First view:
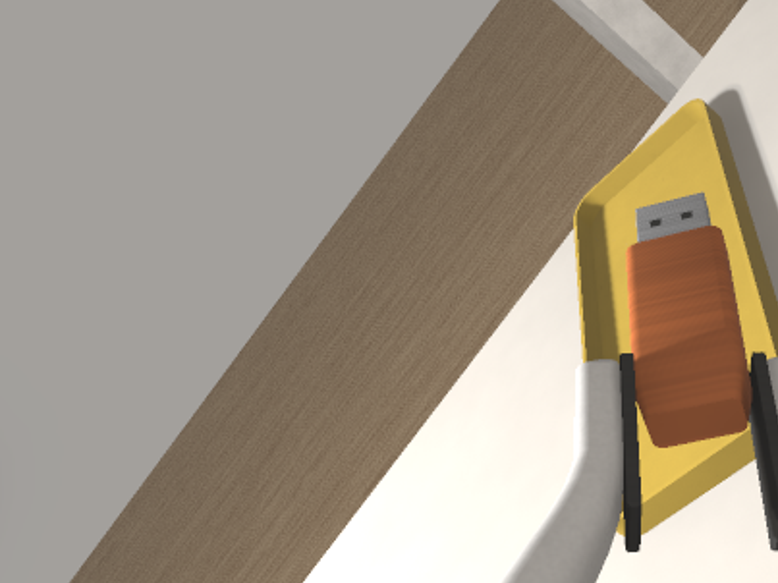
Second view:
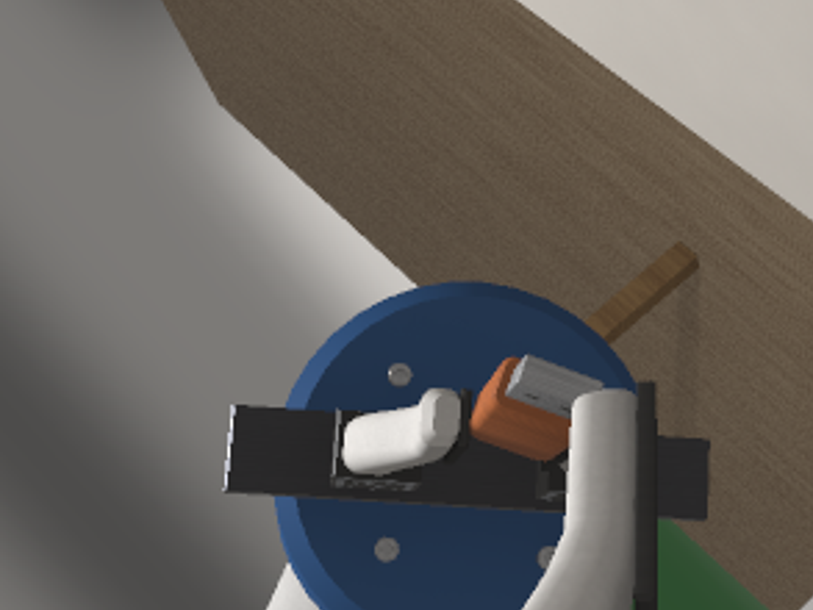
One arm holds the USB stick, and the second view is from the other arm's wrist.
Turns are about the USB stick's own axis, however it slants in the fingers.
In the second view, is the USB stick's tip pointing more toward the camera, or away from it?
Toward
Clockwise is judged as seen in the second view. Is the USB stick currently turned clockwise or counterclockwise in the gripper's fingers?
Clockwise
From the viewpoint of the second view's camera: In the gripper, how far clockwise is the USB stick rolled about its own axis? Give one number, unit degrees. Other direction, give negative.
16.0
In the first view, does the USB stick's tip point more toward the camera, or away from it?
Away
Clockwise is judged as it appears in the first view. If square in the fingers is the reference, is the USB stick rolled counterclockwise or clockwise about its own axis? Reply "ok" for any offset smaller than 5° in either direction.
Counterclockwise
